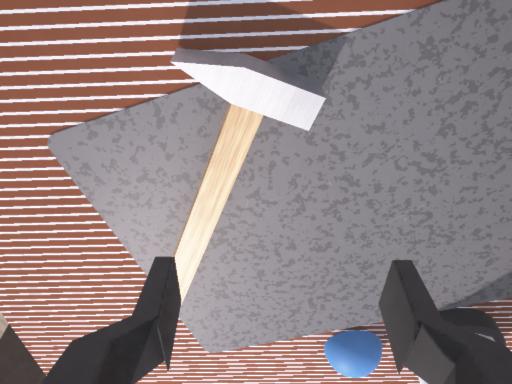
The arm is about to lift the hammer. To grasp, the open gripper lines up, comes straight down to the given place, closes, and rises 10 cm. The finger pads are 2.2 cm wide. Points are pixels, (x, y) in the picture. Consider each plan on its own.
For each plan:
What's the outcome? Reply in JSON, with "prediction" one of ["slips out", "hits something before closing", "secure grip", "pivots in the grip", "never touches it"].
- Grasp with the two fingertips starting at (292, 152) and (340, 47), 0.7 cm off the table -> {"prediction": "secure grip"}
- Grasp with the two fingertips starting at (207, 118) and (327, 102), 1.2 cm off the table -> {"prediction": "secure grip"}
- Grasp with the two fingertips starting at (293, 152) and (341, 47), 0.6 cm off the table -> {"prediction": "secure grip"}
